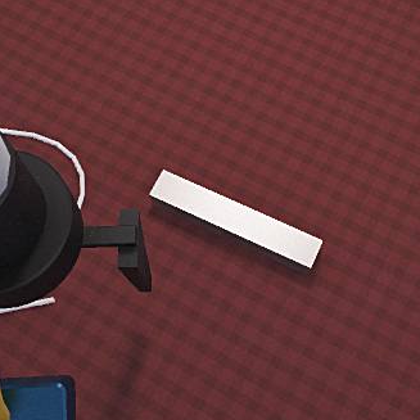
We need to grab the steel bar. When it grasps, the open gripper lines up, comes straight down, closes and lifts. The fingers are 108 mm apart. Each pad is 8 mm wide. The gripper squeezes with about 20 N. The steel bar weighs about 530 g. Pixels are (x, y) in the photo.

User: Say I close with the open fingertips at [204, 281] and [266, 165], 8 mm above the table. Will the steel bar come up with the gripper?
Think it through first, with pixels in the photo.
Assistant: Way in: clear.
The fingers overlap it by 13 mm from their tips.
Width at the pads: 23 mm
Once gripped, the pads press on it head-on.
Weight: about 530 g
Center of mass: [234, 221], 1 mm horizontally from the middle of where it's gripped
The pads can hold that.
Answer: Yes.
